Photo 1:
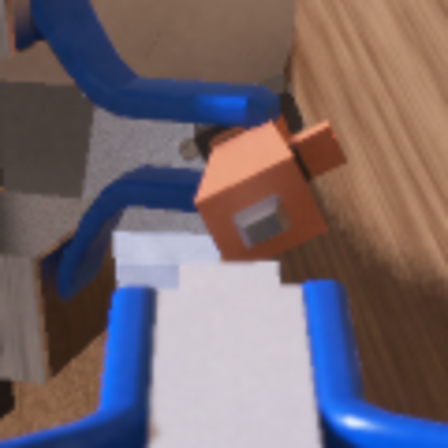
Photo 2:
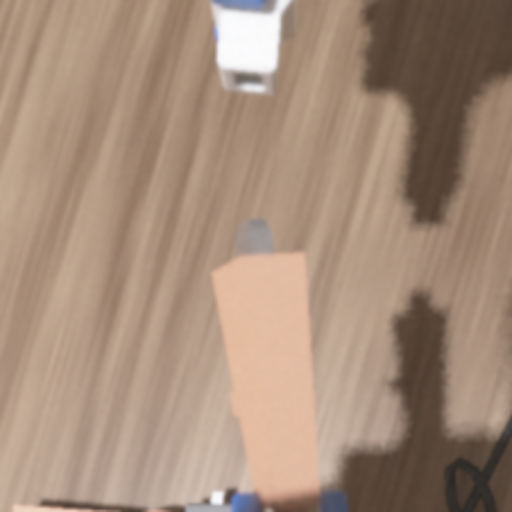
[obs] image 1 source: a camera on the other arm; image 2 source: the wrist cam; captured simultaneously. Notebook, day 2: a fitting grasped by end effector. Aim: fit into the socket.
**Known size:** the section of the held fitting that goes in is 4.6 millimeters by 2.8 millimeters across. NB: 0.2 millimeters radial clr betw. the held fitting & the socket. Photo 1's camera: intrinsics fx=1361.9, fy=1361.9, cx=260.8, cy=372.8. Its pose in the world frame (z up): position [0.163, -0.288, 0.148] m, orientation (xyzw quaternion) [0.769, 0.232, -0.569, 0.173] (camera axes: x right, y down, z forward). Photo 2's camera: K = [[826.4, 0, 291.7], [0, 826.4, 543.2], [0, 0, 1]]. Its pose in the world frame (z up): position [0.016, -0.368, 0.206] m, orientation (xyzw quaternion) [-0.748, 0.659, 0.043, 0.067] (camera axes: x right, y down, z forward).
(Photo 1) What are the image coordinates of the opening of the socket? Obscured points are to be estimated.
[229, 293]
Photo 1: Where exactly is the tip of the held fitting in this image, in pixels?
[263, 229]
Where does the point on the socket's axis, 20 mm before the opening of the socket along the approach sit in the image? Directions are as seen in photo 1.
[226, 189]
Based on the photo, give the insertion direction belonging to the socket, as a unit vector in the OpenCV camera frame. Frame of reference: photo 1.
[0.03, 0.54, -0.84]
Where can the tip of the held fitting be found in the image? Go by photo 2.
[251, 222]
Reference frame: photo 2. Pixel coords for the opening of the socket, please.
[248, 81]
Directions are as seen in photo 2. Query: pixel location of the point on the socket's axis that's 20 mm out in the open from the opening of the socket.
[234, 267]
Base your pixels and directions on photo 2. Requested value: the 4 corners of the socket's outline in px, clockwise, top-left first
[231, 71], [262, 74], [263, 90], [235, 88]
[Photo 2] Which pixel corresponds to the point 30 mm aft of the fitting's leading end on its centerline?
[283, 471]
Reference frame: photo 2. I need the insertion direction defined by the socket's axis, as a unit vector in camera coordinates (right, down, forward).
[0.09, -0.98, -0.19]
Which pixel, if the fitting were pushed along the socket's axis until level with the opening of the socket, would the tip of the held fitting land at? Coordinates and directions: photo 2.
[261, 92]
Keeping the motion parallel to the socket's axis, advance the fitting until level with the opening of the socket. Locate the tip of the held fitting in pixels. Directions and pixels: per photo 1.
[269, 306]
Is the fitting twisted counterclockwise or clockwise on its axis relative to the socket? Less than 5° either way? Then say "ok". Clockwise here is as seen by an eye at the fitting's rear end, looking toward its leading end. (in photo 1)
clockwise
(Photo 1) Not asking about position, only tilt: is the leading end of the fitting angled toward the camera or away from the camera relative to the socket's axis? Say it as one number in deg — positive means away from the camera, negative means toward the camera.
-12
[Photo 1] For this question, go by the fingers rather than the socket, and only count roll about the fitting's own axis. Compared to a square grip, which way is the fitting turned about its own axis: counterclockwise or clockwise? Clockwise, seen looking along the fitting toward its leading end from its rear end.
clockwise
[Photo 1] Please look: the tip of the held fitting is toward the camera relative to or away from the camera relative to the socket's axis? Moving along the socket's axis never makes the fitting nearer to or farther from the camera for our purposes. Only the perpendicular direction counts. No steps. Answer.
away
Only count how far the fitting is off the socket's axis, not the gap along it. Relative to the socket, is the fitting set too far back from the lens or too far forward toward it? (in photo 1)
Too far back from the lens, 1.5 mm.
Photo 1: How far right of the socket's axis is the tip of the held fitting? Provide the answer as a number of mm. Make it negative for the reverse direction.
3.2
